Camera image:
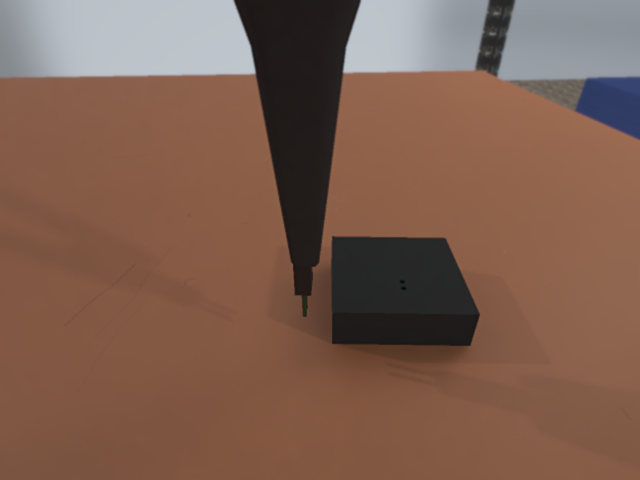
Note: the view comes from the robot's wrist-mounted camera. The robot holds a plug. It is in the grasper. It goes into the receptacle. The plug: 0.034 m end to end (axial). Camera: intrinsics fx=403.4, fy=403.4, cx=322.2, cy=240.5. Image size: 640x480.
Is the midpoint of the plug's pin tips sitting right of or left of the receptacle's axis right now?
left
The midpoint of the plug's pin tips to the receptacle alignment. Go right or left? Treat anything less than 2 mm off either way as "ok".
right
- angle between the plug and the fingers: 5 degrees
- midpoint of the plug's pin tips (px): [305, 311]
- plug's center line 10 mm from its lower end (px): [303, 276]
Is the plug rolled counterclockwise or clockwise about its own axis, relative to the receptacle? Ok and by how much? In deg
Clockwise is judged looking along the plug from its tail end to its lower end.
2 degrees clockwise
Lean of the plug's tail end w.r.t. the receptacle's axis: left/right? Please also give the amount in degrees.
2 degrees left
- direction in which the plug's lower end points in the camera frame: [0.01, 0.85, 0.53]
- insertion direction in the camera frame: [-0.01, 0.83, 0.55]
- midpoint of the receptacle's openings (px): [402, 284]
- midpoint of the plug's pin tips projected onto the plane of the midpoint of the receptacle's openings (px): [305, 316]
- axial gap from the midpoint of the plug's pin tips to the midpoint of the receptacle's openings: 1.4 mm
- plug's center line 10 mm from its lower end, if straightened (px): [304, 277]
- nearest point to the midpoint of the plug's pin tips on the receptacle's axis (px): [403, 280]
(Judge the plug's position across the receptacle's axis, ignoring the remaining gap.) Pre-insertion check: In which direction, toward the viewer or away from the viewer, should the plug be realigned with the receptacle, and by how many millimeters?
Away from the viewer, 14.5 mm
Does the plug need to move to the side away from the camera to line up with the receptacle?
Yes
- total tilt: 2 degrees
